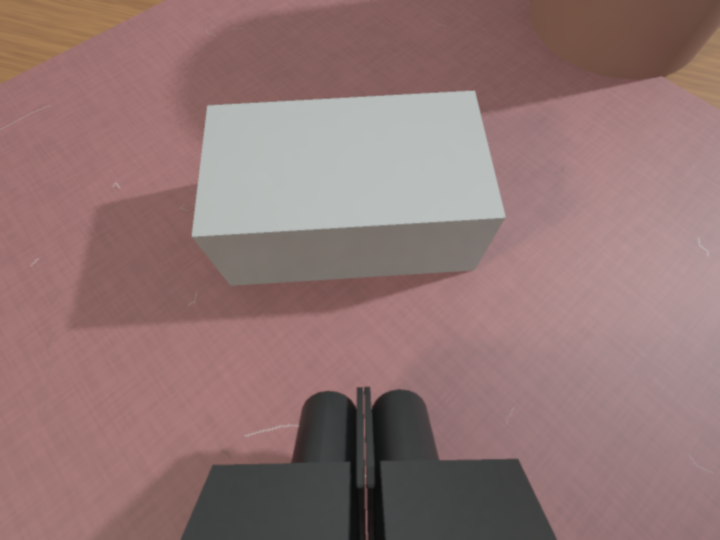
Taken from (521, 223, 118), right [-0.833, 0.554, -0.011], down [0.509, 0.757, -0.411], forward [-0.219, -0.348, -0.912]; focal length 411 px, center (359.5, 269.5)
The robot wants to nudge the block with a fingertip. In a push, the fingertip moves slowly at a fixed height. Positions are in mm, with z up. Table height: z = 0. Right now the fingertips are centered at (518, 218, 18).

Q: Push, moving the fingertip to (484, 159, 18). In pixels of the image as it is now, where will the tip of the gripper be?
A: (347, 181)

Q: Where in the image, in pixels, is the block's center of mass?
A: (347, 192)

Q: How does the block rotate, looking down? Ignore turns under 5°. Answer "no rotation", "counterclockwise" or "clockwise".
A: no rotation
